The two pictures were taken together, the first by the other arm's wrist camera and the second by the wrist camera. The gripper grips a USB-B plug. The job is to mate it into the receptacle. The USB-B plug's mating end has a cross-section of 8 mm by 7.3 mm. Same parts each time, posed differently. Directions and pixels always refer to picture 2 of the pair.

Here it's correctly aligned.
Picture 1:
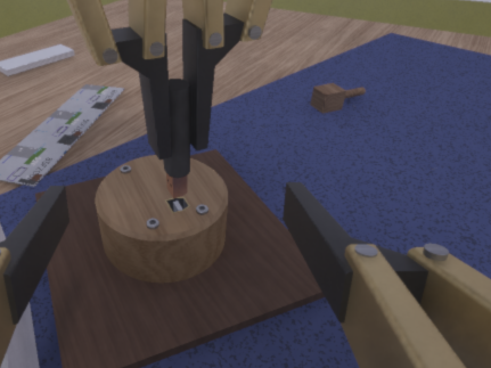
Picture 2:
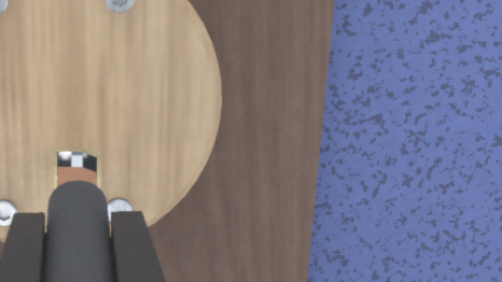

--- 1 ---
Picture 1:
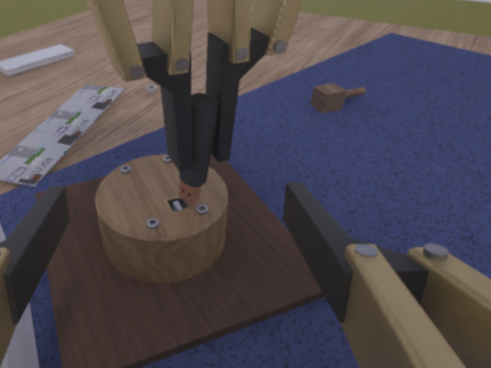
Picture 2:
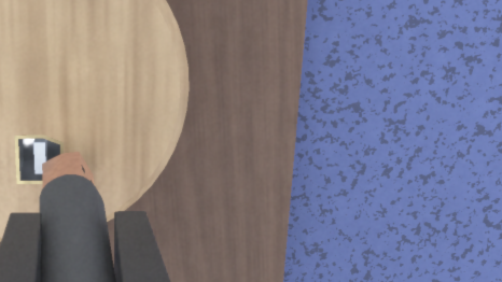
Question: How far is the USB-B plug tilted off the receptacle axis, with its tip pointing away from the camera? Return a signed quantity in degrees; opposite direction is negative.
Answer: -7.3
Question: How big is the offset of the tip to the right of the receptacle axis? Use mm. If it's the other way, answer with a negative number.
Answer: 6
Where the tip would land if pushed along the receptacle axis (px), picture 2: (69, 164)
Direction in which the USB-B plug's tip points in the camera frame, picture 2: [-0.02, -0.47, 0.88]

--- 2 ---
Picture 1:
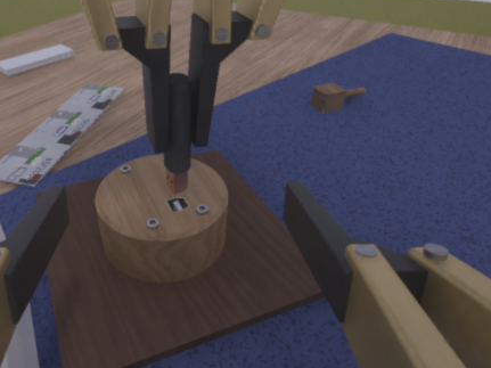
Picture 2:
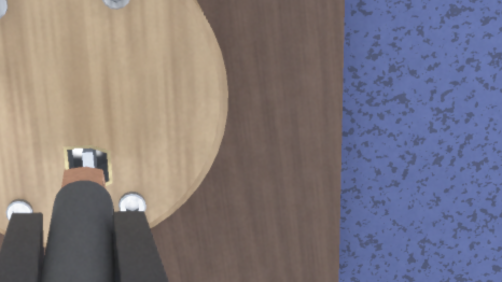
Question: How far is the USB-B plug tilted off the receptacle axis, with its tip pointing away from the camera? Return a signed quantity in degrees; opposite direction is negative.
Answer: 0.1
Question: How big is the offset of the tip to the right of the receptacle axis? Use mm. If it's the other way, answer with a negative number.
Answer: 0
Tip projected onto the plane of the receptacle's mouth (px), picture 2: (88, 167)
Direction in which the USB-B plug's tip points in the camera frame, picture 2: [0.07, -0.36, 0.93]

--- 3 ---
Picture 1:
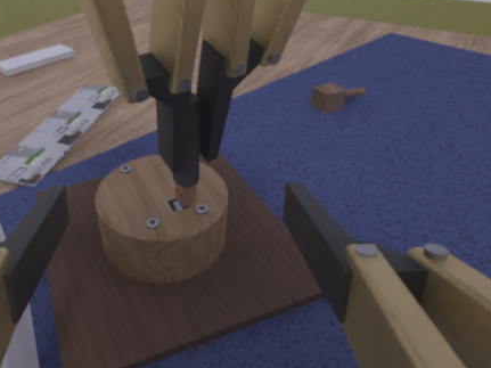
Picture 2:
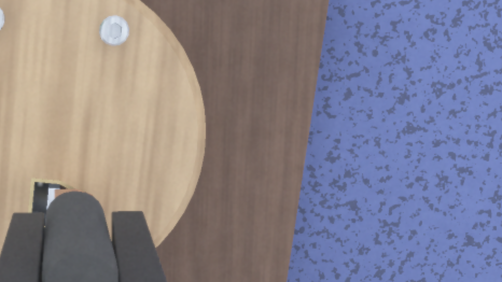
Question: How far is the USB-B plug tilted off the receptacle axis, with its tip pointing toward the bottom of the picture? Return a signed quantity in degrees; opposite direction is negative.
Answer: 0.0
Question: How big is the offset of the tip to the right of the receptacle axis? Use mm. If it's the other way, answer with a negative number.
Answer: 4
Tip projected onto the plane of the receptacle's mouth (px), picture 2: (73, 207)
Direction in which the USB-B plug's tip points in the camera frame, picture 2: [0.00, -0.18, 0.98]

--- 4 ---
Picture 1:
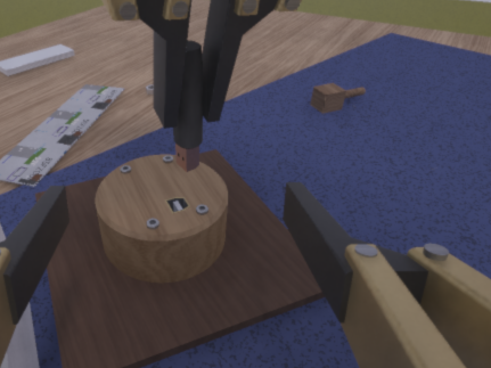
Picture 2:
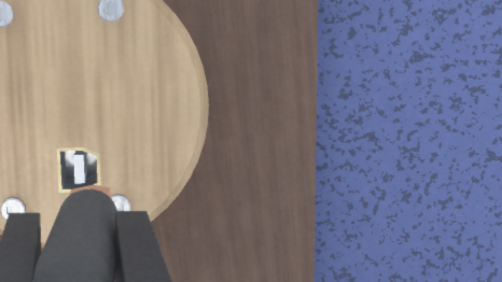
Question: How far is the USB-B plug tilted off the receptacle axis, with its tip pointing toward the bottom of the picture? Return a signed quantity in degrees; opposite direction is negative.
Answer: 0.0
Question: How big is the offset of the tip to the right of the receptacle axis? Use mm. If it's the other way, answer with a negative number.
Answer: 4
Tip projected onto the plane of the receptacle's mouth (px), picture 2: (99, 179)
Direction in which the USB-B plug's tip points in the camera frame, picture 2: [0.11, -0.21, 0.97]

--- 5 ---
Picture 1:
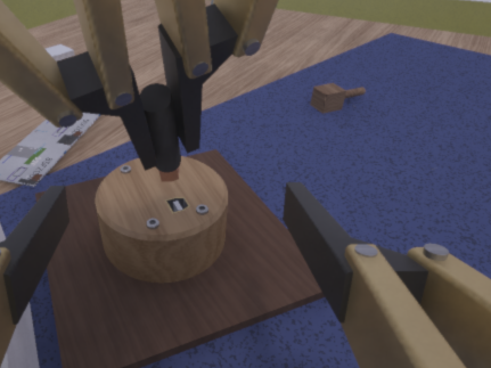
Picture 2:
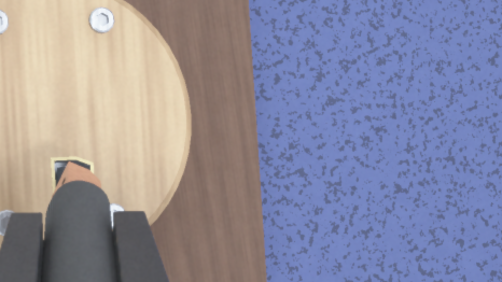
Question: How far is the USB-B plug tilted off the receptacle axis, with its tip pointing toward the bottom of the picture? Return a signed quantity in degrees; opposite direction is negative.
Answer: -23.1
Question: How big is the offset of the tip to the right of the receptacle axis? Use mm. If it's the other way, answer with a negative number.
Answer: -3
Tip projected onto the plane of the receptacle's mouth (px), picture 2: (57, 187)
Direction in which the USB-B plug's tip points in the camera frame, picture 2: [0.02, -0.36, 0.93]
